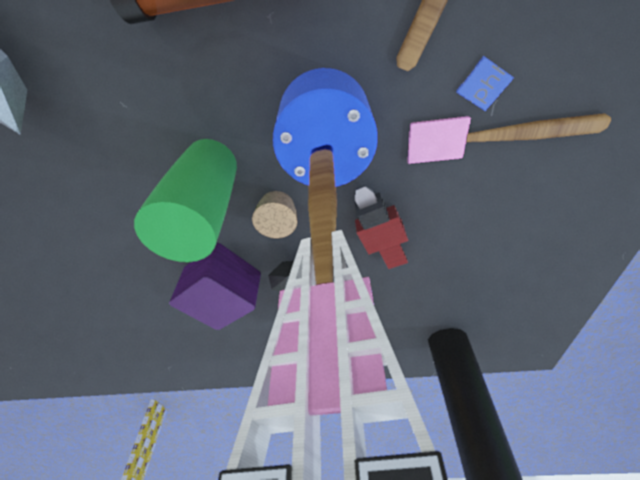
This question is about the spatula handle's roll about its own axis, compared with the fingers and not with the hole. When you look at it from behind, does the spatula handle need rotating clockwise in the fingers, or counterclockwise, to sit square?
counterclockwise

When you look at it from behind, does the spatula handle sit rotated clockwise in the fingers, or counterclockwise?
clockwise

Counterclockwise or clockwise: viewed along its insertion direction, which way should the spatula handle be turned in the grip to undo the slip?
It should be turned counterclockwise in the grip.

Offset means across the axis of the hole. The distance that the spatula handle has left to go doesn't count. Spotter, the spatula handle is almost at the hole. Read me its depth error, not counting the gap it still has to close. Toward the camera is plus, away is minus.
+7.1 mm

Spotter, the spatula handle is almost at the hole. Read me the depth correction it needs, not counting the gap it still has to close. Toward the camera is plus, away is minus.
-7.1 mm

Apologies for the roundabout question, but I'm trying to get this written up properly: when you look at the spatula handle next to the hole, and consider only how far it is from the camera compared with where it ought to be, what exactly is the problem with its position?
It's too close to the camera

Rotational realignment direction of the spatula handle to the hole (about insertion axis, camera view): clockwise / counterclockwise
counterclockwise
